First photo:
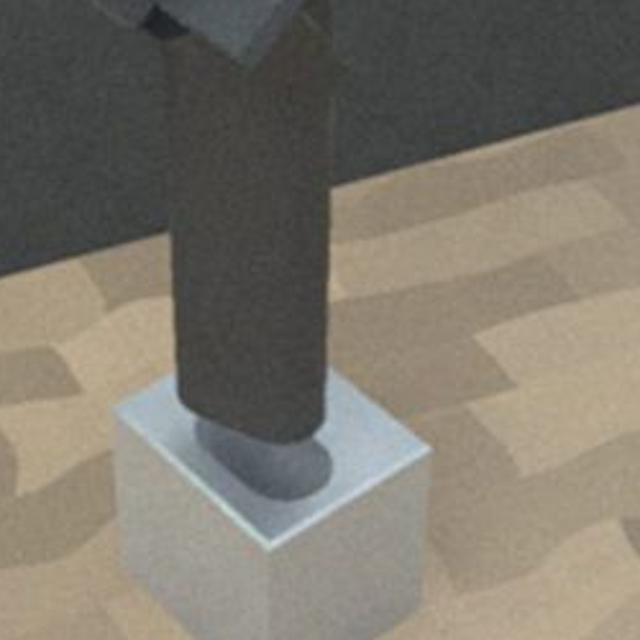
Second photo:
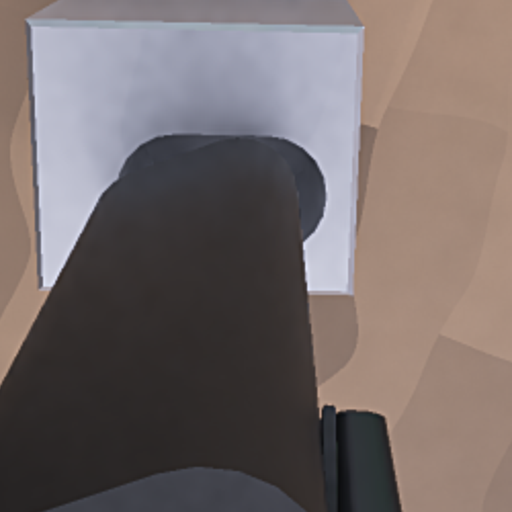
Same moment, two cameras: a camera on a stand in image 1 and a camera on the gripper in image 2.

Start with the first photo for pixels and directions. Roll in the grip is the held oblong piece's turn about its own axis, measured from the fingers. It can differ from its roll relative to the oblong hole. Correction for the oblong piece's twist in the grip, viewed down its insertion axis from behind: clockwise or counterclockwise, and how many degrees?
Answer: Clockwise 21°

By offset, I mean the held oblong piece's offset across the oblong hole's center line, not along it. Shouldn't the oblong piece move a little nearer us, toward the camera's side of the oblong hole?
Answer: Yes

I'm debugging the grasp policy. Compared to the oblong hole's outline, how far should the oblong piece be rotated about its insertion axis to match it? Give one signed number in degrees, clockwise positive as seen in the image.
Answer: 21°

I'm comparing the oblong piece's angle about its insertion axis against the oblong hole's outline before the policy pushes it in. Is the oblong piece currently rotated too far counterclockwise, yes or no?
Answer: Yes.

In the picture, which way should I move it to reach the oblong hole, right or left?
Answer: right

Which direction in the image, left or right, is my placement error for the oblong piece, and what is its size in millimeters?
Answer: Left, 2.9 mm

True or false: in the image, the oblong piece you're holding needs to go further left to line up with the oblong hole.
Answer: False
